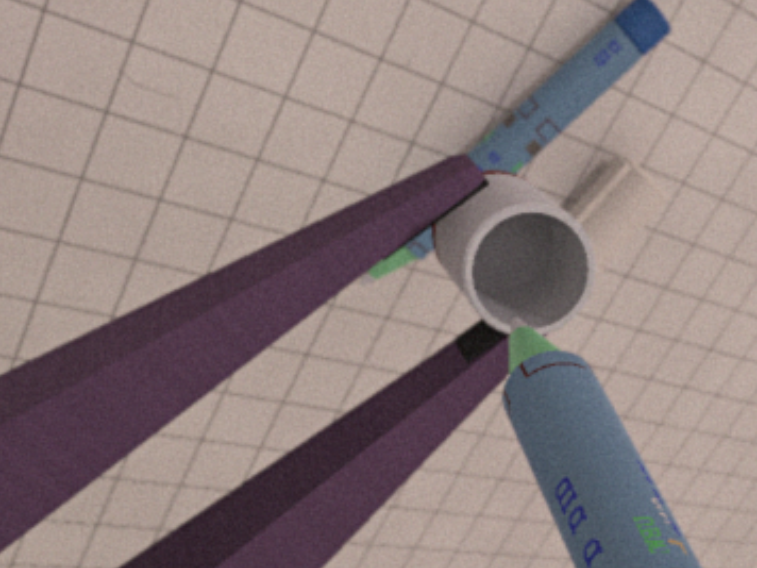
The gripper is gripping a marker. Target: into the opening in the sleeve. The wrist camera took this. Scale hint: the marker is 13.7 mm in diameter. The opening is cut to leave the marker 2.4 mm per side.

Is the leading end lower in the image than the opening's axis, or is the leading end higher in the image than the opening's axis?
Lower

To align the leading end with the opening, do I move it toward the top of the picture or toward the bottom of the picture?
Up

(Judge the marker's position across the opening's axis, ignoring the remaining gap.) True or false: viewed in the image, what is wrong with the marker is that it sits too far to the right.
False

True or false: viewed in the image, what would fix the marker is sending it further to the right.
True

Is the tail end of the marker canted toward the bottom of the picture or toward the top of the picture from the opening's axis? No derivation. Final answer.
Down

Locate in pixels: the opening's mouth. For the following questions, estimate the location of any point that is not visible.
(531, 271)

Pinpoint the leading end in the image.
(514, 321)

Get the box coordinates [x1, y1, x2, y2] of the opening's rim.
[472, 212, 588, 328]

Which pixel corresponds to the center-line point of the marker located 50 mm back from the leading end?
(618, 528)

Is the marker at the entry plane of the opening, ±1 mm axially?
No

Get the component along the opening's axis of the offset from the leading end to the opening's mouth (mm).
5.8 mm

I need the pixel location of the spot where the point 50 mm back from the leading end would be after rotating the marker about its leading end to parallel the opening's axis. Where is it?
(619, 449)

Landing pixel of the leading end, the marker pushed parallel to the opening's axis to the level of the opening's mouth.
(505, 310)
